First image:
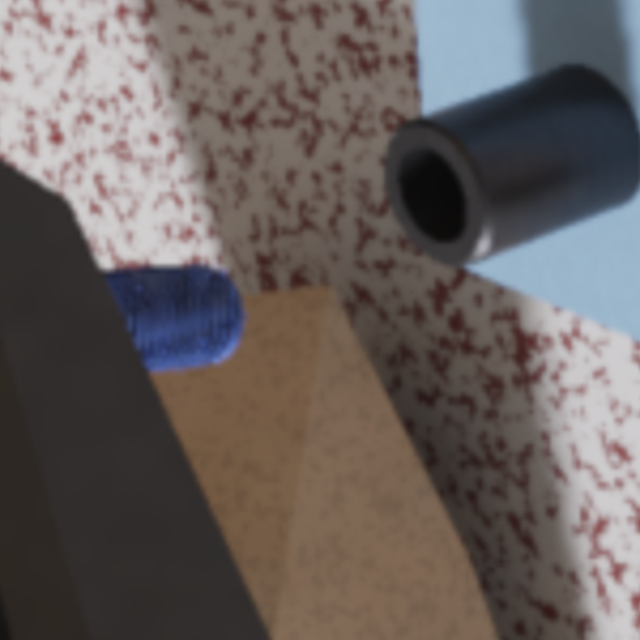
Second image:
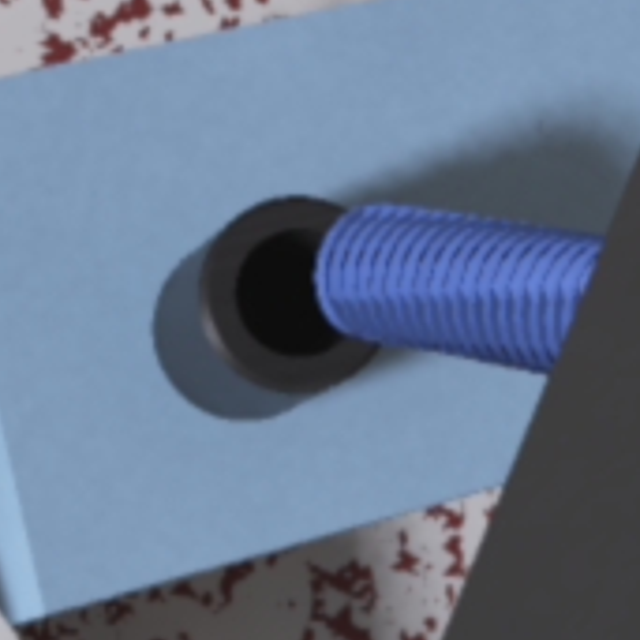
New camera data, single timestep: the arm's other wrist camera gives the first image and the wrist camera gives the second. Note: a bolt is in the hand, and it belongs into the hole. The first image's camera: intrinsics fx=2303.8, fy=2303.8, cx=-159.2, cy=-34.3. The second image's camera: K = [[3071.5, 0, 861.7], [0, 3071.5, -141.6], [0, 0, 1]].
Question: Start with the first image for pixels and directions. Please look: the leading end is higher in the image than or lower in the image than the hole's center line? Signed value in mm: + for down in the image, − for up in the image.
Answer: 1.8
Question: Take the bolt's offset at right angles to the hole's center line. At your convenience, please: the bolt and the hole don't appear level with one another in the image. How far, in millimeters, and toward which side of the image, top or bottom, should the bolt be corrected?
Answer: Toward the top, 1.8 mm
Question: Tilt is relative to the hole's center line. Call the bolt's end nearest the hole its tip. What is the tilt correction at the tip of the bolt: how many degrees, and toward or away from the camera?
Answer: 28° toward the camera
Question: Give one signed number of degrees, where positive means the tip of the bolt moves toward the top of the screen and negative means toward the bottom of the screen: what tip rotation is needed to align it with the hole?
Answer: 8
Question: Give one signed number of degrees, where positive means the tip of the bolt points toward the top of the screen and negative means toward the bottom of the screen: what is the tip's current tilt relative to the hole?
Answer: -8
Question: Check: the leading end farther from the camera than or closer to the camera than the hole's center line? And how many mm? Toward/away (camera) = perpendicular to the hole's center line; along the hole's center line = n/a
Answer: 0.5 mm closer
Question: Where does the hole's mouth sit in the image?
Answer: [432, 195]
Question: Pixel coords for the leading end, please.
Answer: [203, 313]
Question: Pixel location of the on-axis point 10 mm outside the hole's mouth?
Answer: [305, 242]
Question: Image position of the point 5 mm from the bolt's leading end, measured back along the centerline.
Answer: [155, 317]
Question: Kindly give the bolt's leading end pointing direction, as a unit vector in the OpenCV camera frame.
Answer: [0.66, 0.07, 0.75]
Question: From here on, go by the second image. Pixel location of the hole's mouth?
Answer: [299, 292]
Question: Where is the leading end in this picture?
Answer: [368, 269]
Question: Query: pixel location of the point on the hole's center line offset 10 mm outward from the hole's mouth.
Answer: [345, 262]
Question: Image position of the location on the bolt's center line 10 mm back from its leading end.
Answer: [521, 296]
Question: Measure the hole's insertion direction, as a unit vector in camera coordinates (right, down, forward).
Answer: [-0.37, 0.26, 0.89]
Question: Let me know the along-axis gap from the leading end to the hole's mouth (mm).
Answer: 18.7
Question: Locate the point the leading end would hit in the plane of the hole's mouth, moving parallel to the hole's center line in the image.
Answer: [279, 325]
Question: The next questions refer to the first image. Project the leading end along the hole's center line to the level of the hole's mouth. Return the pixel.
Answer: [448, 220]
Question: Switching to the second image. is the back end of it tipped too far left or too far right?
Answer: right
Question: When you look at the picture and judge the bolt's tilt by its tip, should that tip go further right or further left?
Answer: The tip should go further right.
